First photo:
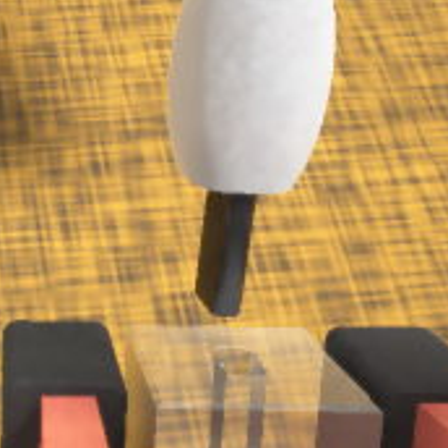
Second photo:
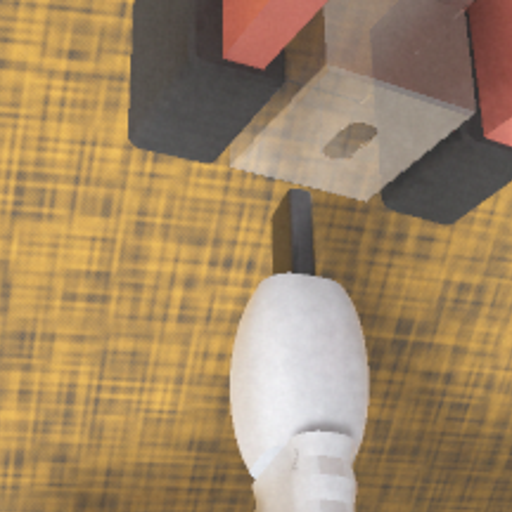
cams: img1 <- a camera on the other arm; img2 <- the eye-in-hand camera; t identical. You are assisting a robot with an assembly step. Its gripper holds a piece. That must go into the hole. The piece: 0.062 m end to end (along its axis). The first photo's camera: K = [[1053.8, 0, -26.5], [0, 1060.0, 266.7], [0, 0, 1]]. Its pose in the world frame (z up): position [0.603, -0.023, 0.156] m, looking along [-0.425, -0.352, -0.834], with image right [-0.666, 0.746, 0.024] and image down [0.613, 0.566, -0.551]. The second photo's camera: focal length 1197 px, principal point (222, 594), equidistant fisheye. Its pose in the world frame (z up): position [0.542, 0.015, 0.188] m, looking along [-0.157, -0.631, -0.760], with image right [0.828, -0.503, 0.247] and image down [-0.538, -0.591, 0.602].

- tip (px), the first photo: (216, 303)
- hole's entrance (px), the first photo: (240, 360)
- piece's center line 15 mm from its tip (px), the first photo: (238, 137)
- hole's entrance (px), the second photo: (348, 142)
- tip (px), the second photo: (290, 206)
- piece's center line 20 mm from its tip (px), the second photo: (298, 376)
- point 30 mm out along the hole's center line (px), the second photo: (360, 438)
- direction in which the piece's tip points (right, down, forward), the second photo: [-0.01, -0.95, 0.31]
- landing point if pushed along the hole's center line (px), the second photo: (290, 193)
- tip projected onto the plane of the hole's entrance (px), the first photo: (215, 320)
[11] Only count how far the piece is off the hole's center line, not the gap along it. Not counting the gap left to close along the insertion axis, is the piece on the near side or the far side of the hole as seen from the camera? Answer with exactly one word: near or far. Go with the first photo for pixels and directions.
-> far
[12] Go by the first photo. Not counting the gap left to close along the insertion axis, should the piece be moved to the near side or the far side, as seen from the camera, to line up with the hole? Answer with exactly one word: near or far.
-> near
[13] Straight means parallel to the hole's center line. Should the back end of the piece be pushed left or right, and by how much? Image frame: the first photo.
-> Left, 3.8°
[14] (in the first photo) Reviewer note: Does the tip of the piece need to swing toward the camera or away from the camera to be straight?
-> The tip needs to swing 6.2° toward the camera.
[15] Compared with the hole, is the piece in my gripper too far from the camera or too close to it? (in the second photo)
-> It's too far from the camera.
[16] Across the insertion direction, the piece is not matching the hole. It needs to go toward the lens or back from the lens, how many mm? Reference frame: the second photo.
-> Toward the lens, 9.8 mm.
